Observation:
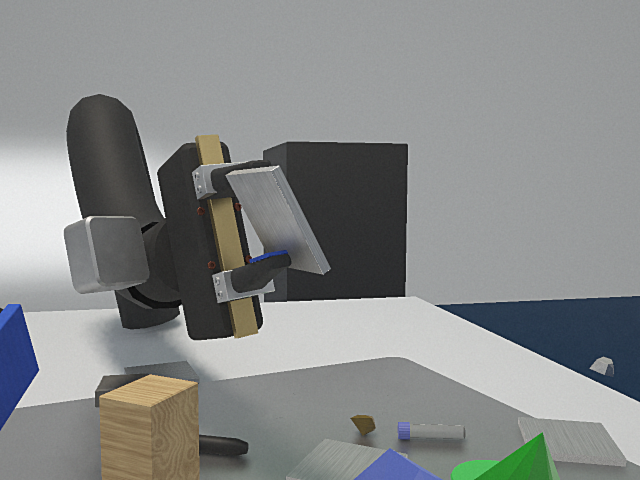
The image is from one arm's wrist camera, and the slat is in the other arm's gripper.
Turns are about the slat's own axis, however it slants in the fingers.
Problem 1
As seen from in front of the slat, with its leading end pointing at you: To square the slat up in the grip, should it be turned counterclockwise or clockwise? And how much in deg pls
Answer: 23° clockwise
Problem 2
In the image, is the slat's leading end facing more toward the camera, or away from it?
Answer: toward
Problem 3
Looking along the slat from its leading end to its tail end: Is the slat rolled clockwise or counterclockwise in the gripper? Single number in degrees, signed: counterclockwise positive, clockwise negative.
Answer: 23
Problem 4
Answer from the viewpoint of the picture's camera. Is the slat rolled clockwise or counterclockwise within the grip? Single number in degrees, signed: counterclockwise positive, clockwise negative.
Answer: 23
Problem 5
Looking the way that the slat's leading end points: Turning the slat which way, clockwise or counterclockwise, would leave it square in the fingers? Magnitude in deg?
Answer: 23° counterclockwise
